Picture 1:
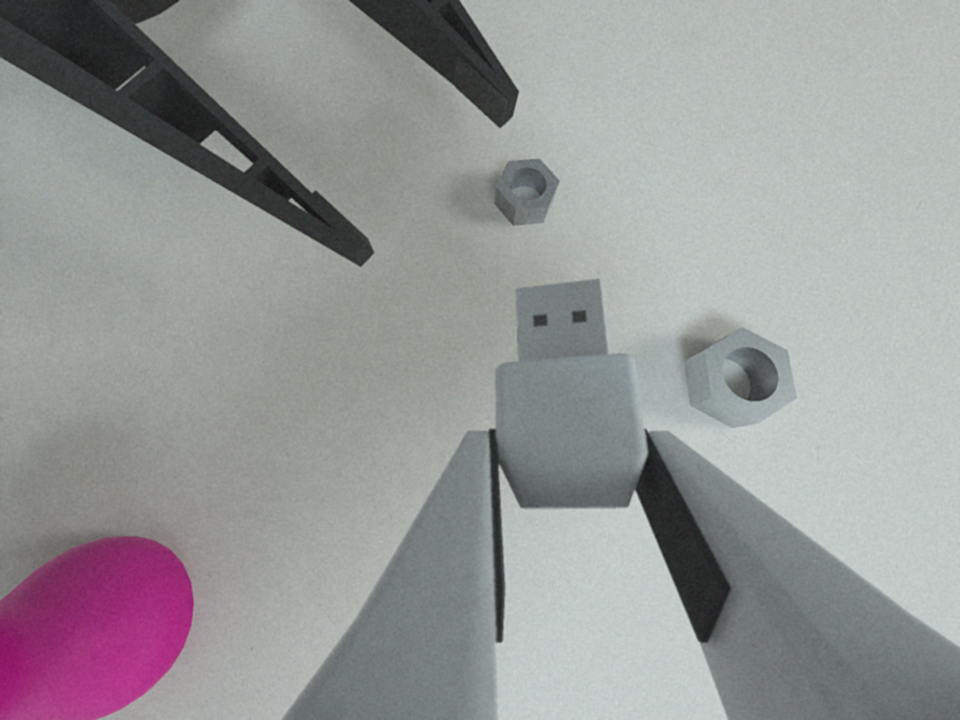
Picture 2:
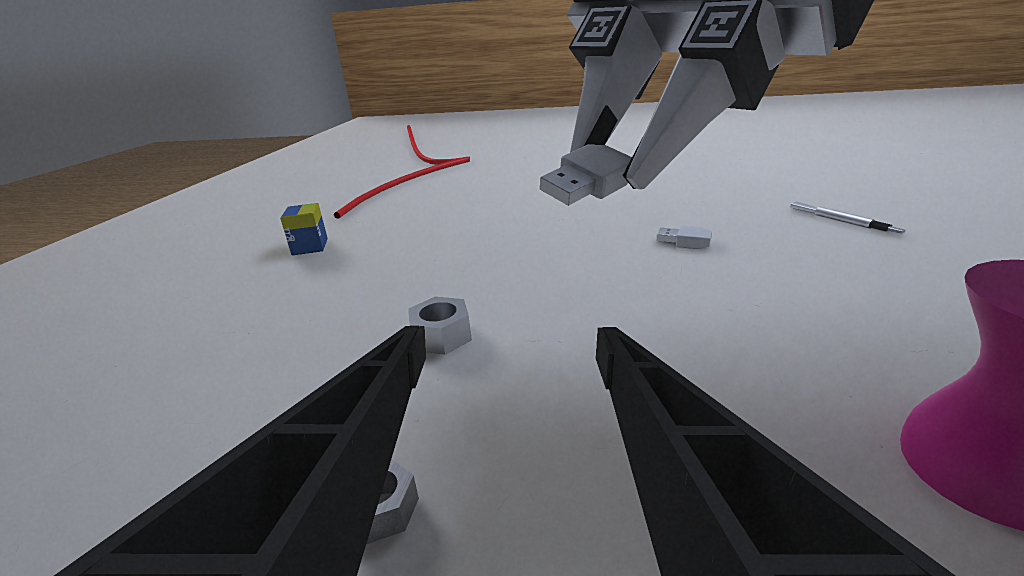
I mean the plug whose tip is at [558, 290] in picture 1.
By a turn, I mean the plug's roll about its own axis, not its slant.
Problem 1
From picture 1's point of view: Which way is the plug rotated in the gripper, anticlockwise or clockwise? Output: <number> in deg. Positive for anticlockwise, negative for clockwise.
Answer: 13

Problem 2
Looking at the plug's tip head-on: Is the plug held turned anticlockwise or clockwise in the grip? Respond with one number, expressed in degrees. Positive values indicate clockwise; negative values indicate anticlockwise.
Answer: 13

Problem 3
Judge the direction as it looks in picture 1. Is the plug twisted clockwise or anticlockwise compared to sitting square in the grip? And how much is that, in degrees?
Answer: anticlockwise, 13°

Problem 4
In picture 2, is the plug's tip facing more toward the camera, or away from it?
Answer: toward

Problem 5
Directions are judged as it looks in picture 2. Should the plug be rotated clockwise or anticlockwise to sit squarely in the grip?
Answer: anticlockwise

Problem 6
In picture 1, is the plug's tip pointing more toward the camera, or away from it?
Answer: away
